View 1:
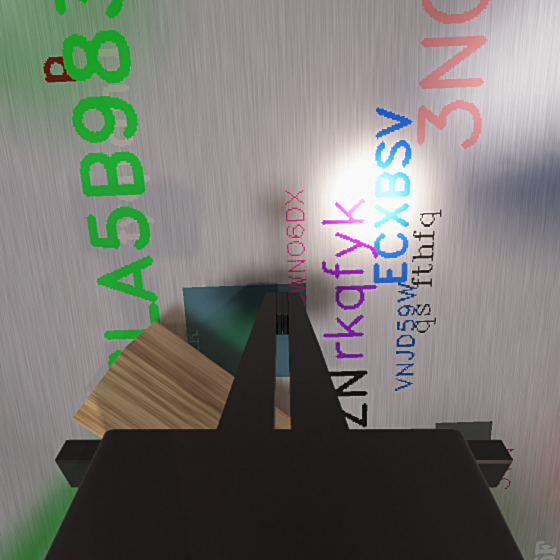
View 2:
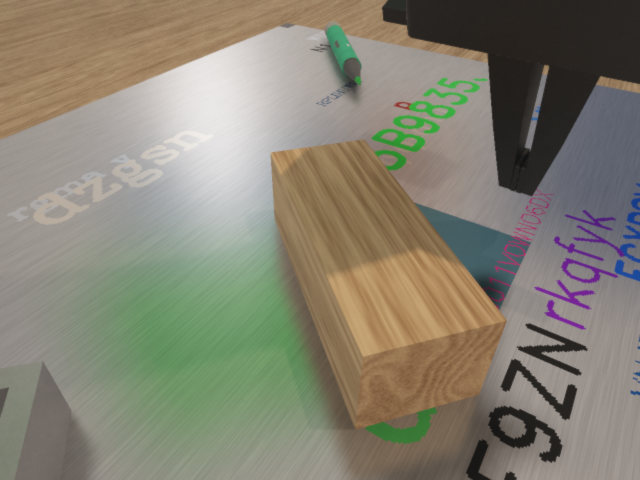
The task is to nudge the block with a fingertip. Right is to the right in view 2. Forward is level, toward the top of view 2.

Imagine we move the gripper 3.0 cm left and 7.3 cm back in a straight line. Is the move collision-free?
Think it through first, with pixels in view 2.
Path of the gripper's tip: [519, 183] to [495, 321]
Height above the table: 2.7 cm to 2.7 cm
After 6.4 cm, a finger hits the block at [471, 275].
Answer: No
